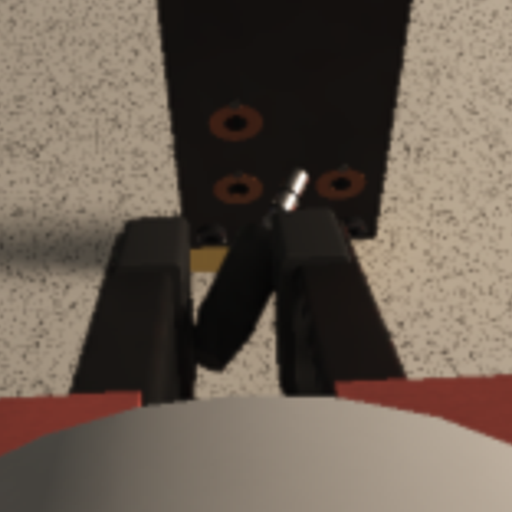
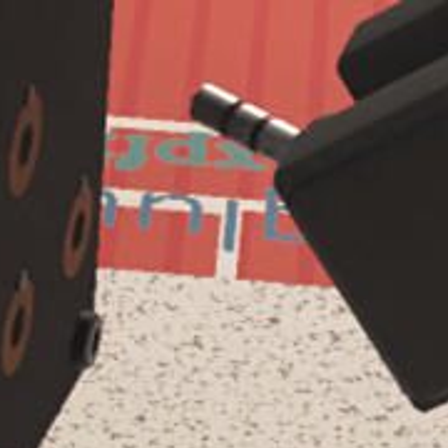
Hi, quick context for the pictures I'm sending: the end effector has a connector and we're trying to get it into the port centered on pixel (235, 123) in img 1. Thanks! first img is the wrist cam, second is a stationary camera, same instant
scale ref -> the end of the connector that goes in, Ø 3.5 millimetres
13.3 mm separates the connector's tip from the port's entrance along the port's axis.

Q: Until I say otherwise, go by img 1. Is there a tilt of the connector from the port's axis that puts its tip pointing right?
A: yes
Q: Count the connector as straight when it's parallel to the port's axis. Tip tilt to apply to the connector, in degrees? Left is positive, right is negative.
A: +26.1°
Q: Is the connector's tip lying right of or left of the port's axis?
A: right
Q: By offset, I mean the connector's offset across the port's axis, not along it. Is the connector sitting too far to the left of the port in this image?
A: No
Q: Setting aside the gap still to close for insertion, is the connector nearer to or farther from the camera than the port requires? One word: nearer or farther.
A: nearer
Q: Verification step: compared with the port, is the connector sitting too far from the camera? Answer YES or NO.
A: NO
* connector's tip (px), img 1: (298, 174)
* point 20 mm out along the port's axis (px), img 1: (241, 220)
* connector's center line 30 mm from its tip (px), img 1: (222, 327)
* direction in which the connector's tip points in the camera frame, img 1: [0.41, -0.76, 0.50]
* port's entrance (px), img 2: (25, 145)
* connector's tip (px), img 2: (197, 101)
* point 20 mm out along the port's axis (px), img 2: (238, 188)
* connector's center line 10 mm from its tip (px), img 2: (280, 143)
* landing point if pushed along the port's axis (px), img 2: (58, 74)
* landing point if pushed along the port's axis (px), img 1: (292, 110)
